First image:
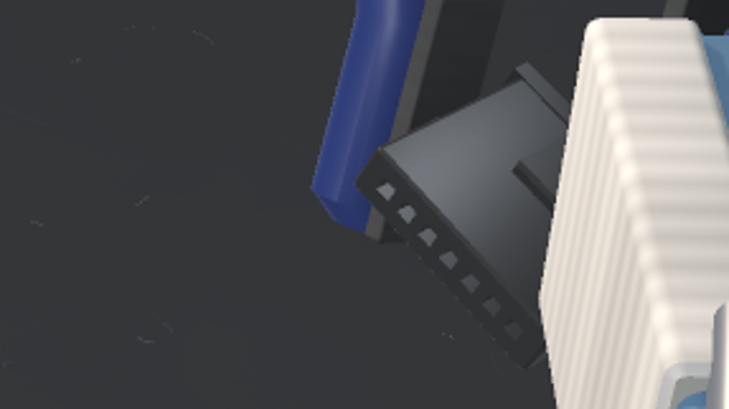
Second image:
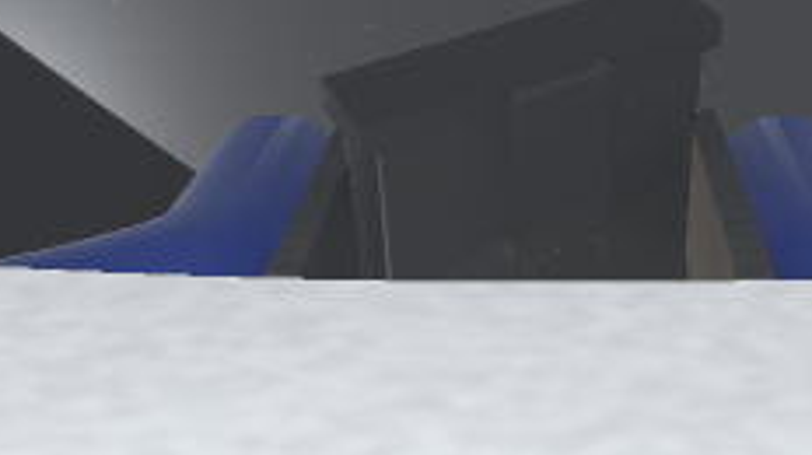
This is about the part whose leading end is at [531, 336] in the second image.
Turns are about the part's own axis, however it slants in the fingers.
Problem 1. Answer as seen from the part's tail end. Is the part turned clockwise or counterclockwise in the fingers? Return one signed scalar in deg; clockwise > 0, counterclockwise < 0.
-29.8
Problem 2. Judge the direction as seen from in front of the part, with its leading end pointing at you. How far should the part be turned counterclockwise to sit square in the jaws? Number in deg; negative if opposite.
+29.8
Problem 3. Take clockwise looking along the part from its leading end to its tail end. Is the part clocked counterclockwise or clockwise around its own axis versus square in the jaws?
Clockwise
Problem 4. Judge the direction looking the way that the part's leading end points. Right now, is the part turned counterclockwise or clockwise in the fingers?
Counterclockwise
